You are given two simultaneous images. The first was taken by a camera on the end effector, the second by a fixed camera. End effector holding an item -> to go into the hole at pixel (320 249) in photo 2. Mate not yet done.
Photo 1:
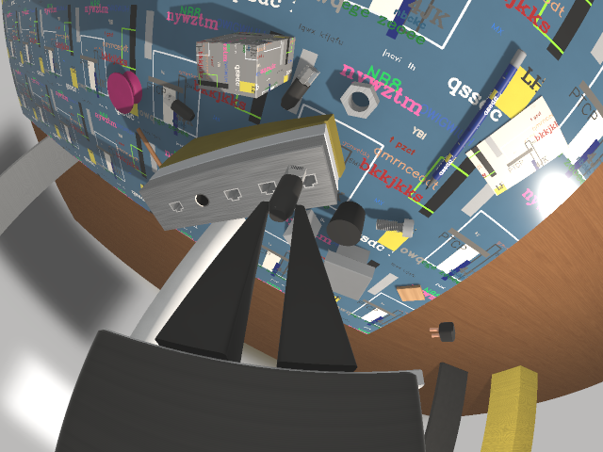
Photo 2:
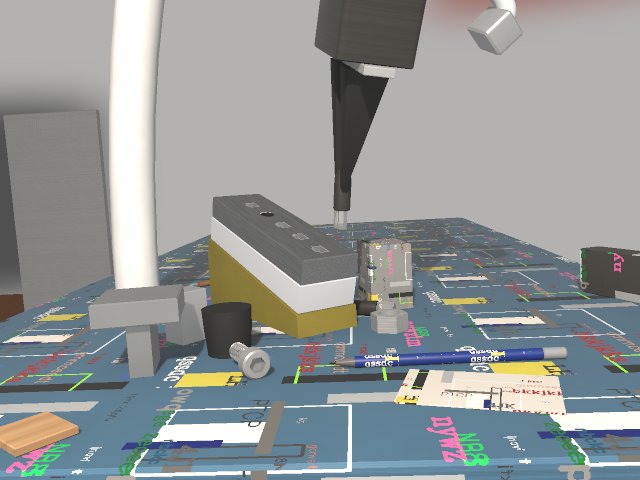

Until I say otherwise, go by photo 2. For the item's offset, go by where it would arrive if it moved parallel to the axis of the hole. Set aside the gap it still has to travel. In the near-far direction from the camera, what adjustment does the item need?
Move it nearer the camera.
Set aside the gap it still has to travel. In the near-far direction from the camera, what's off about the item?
It's too far from the camera.
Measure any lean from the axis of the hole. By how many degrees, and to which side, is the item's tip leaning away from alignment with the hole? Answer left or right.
3 degrees, right
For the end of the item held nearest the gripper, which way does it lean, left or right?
left
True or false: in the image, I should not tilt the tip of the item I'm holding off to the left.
False
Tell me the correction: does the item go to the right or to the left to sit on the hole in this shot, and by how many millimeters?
To the left, 14.4 millimeters
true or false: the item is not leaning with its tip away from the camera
true
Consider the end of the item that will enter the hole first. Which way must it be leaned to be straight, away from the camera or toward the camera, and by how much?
Away from the camera, 4°
